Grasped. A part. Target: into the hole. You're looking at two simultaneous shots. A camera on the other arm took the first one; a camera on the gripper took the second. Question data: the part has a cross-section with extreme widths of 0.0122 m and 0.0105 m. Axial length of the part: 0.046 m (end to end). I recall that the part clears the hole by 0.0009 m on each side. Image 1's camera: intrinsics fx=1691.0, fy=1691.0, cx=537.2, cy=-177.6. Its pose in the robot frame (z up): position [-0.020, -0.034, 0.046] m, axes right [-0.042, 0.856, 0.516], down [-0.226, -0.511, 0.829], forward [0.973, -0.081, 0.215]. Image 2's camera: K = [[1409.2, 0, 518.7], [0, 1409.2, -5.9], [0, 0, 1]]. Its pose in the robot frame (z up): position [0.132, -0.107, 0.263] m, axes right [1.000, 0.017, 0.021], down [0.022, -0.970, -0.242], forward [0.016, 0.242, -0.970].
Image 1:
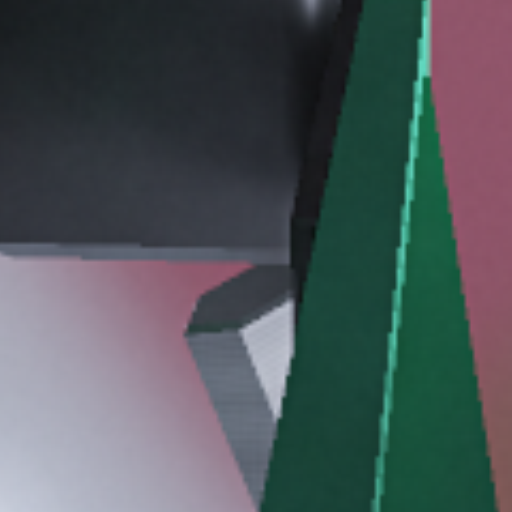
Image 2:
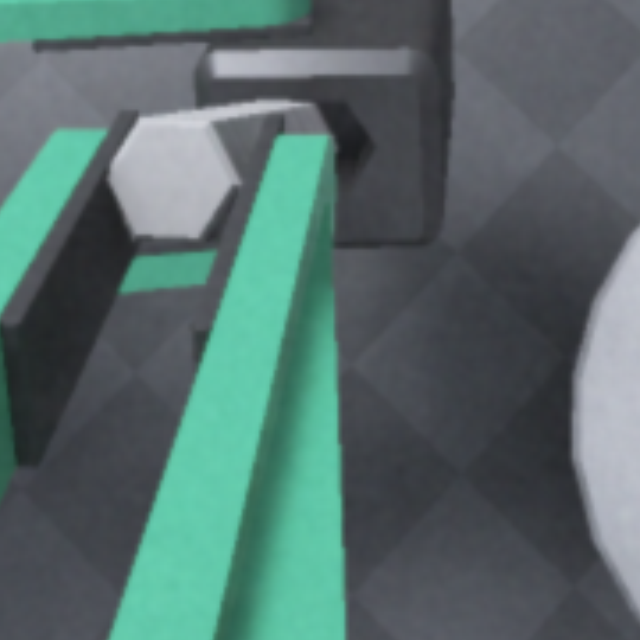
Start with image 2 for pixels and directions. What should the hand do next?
Tilt the part's rear end 10 degrees right and 19 degrees away from the camera, pivoting on its tip. Roll it 2 degrees counterclockwise, as seen from its rear end. Shift the part 4 mm right and 3 mm away from the camera. Then push it straight in.
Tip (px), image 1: [247, 291]
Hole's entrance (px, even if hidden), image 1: [204, 185]
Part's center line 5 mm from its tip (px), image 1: [269, 344]
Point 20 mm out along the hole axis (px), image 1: [207, 402]
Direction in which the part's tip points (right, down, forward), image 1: [-0.33, -0.93, -0.15]
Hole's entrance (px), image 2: [320, 147]
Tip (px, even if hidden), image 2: [288, 146]
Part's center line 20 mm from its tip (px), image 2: [245, 159]
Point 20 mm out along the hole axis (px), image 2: [297, 223]
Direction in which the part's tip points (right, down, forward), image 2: [0.06, 0.04, 1.00]
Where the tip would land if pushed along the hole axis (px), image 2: [297, 118]
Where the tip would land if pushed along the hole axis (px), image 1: [246, 200]
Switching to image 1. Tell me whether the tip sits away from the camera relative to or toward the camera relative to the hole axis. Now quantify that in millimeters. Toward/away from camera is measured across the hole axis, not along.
3 mm toward
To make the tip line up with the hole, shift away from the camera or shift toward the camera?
Away
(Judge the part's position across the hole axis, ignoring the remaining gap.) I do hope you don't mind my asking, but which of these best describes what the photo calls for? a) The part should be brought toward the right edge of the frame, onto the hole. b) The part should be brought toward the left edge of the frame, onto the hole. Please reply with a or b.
b
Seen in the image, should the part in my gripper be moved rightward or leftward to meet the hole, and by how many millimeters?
Leftward, 3 mm
